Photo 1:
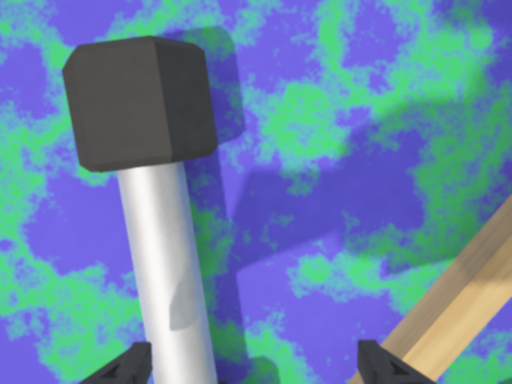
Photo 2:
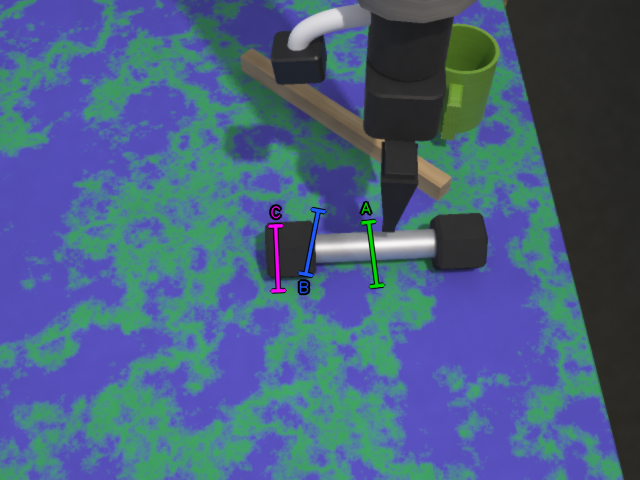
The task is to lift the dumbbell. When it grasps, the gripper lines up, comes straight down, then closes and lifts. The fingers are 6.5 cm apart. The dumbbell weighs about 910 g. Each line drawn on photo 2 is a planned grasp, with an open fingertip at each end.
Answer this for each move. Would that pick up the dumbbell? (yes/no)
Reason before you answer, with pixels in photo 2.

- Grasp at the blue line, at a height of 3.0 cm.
Open fingertips: (305, 274) and (318, 210)
Way in: clear.
The fingers overlap it by 1.5 cm from their tips.
They meet a corner or a slope.
That's too steep for friction to hold.
Answer: no
